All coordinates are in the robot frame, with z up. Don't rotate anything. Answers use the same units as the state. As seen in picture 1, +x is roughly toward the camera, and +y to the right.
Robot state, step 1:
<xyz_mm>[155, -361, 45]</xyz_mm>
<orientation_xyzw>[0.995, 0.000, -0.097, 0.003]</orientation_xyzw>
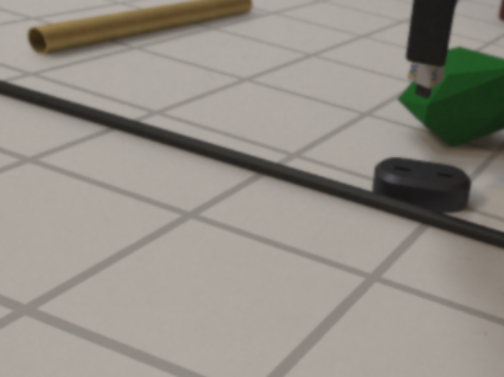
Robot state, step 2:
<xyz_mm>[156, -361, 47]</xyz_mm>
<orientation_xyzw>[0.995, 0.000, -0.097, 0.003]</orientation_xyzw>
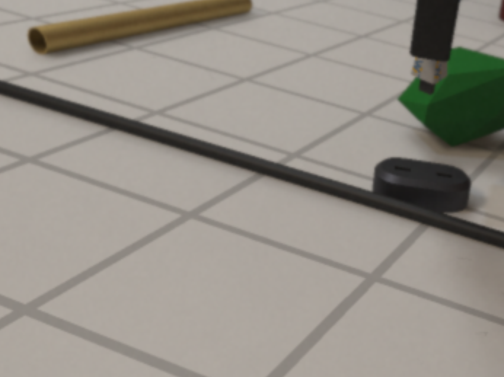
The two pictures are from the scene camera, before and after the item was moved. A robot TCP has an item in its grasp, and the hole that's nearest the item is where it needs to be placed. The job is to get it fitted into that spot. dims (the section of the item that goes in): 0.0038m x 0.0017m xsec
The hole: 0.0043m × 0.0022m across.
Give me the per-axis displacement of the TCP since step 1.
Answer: [1, 0, 2]
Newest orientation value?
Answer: [0.995, 0.000, -0.097, 0.003]
